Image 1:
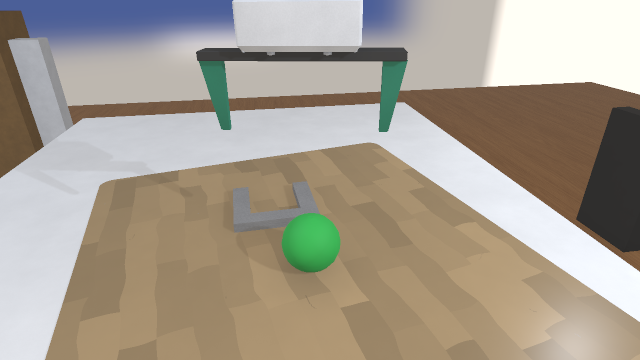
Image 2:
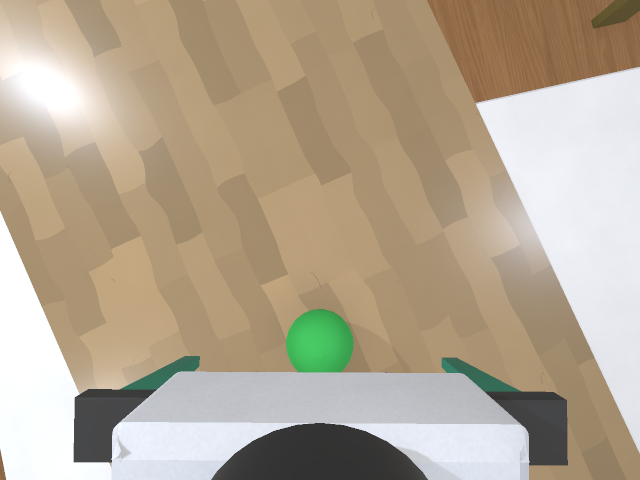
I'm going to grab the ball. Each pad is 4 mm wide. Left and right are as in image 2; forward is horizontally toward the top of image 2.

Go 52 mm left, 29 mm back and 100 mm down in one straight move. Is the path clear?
No
